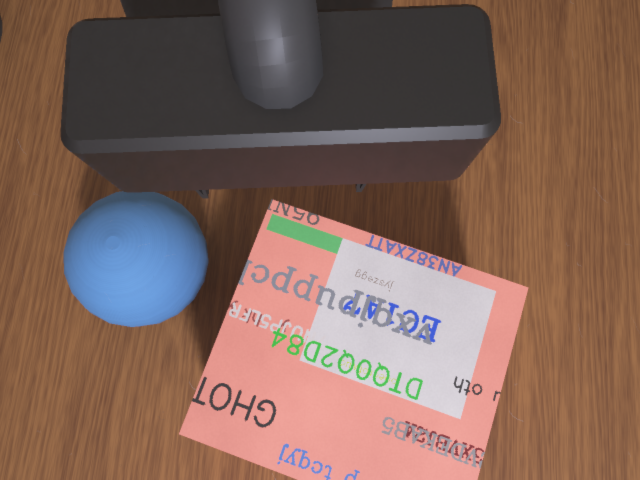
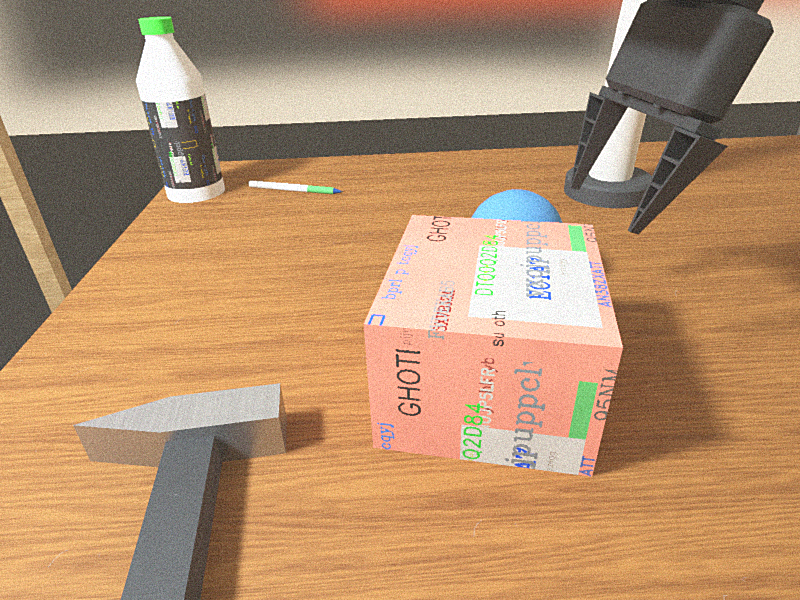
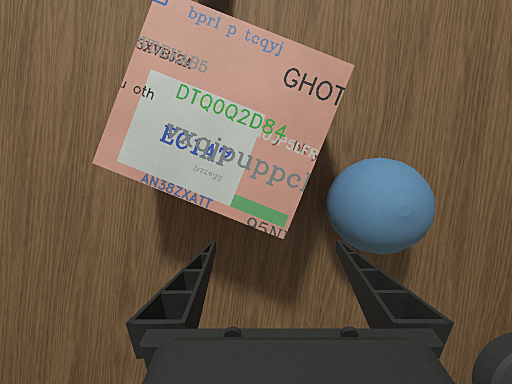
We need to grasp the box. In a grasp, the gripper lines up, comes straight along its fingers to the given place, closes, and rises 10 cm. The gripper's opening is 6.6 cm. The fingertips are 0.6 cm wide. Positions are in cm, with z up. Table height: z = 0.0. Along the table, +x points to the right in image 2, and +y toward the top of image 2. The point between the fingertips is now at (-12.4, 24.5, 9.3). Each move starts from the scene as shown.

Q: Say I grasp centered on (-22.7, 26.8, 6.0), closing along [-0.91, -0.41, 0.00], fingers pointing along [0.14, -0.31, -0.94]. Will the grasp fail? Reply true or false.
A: true

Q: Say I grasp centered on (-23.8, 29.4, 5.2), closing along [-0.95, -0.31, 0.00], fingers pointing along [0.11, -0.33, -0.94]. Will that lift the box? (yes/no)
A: no
